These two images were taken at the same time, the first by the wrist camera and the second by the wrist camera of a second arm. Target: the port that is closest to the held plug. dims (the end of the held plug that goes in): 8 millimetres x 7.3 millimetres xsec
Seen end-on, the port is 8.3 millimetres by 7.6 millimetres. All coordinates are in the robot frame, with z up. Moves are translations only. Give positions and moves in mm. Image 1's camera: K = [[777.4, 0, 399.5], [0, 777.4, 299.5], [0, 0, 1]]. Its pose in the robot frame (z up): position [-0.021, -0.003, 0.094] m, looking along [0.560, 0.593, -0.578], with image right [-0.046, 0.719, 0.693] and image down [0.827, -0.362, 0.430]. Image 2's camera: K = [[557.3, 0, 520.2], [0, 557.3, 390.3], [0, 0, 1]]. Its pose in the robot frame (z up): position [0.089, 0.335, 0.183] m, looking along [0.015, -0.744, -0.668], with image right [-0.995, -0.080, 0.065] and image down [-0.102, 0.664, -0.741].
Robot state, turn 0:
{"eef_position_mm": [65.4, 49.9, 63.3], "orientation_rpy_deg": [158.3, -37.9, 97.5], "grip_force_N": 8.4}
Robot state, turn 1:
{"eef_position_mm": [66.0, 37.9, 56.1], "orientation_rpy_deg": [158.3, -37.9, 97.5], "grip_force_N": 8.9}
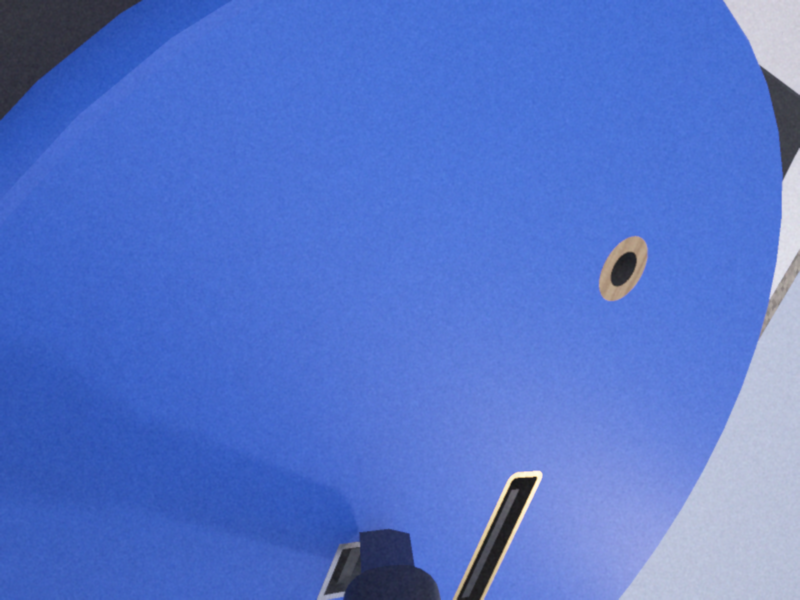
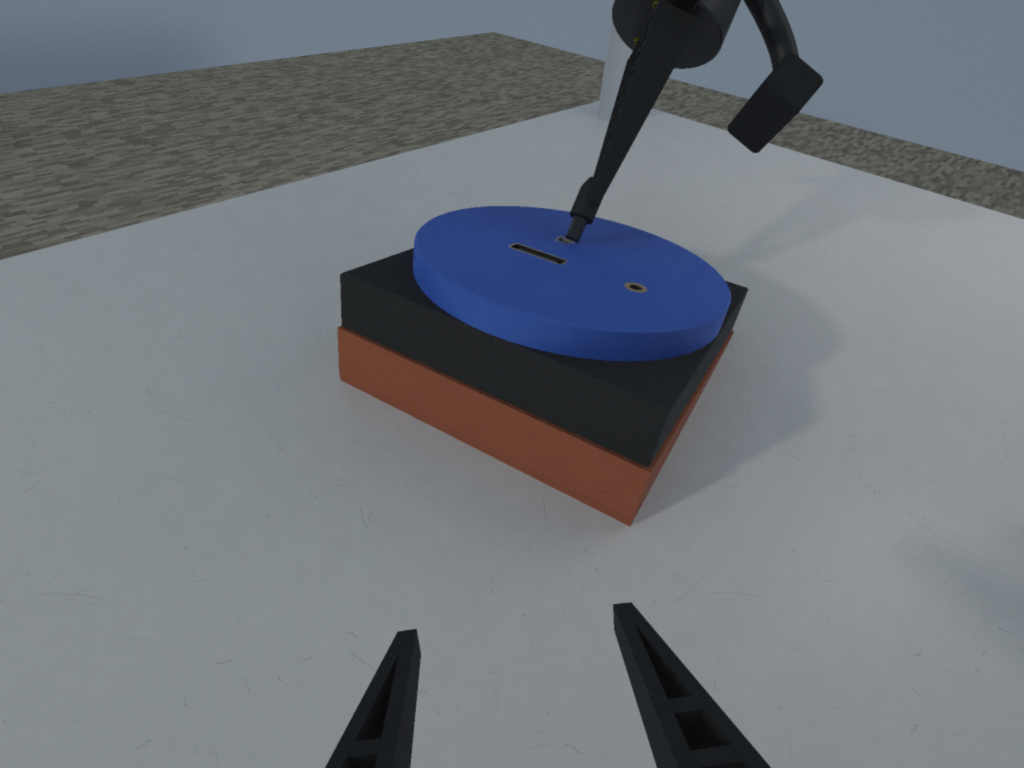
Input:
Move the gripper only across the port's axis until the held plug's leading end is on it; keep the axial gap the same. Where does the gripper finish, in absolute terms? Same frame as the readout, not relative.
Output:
[69.5, 33.6, 55.7]
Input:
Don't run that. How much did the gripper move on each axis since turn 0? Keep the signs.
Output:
[0.6, -12.0, -7.2]
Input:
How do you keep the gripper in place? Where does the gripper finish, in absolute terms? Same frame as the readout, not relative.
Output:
[66.0, 37.9, 56.1]
